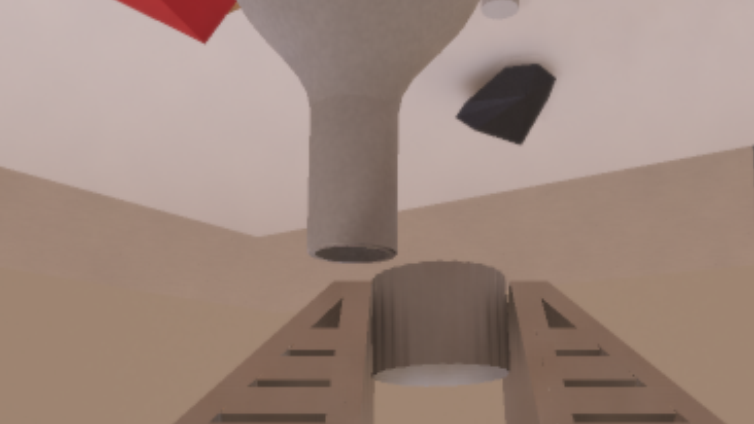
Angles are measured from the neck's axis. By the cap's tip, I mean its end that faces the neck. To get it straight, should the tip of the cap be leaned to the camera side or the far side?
Lean it 6° to the camera side.
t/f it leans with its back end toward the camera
true
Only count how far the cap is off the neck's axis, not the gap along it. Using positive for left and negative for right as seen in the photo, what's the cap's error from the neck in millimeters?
-10.3 mm
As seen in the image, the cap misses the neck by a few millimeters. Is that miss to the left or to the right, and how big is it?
To the right, 10.3 mm
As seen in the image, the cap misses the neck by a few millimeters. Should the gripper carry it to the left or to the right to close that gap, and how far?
To the left, 10.3 mm
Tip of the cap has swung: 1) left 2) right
1
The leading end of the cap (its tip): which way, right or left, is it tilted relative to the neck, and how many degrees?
Left, 2°
